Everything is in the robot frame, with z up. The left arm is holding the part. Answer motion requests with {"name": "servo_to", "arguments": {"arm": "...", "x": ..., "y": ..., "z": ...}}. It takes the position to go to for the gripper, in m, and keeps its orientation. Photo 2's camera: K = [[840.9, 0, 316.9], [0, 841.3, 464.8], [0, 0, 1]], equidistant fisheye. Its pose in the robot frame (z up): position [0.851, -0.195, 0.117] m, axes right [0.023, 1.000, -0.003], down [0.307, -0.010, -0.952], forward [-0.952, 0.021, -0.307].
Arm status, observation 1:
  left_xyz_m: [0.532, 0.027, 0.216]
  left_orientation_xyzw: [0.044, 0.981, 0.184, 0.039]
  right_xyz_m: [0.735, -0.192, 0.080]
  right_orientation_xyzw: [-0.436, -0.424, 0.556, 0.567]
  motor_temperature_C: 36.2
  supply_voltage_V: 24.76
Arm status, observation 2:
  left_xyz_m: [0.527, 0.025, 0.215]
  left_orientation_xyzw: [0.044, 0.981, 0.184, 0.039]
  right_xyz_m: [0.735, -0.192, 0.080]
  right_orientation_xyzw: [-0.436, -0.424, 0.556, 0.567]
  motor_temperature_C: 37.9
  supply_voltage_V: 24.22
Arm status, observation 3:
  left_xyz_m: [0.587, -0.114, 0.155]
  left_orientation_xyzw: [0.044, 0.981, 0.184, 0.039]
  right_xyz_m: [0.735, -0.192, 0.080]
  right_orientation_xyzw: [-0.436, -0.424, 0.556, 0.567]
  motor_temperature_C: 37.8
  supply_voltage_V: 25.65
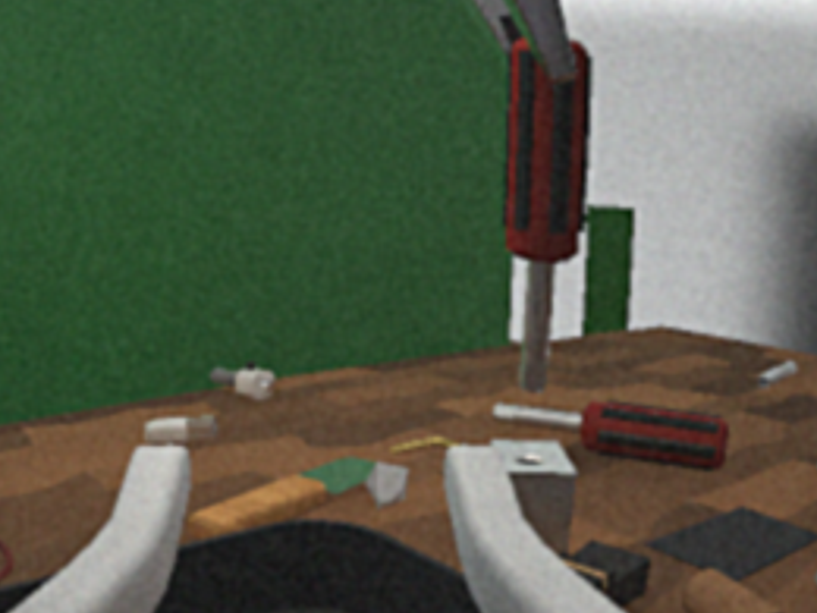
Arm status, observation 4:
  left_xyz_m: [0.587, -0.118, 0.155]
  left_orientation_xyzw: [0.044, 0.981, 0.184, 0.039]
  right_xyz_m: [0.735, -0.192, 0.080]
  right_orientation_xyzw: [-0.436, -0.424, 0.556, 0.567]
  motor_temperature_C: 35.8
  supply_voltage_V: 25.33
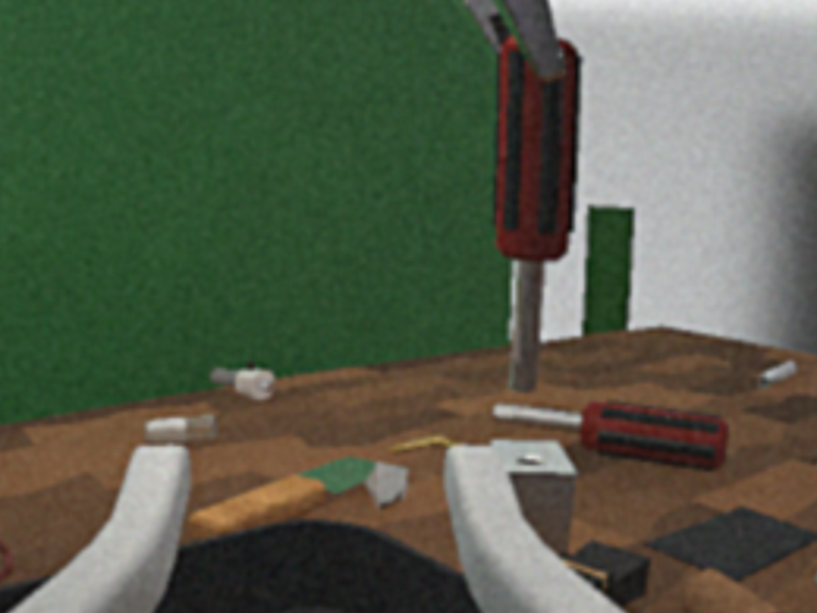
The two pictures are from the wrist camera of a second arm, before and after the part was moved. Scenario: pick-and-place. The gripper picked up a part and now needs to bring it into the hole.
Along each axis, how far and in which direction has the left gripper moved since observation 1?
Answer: [0.055, -0.145, -0.061]

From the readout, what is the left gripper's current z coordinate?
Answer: 0.155 m

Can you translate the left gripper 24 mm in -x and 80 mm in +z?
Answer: {"name": "servo_to", "arguments": {"arm": "left", "x": 0.563, "y": -0.118, "z": 0.235}}
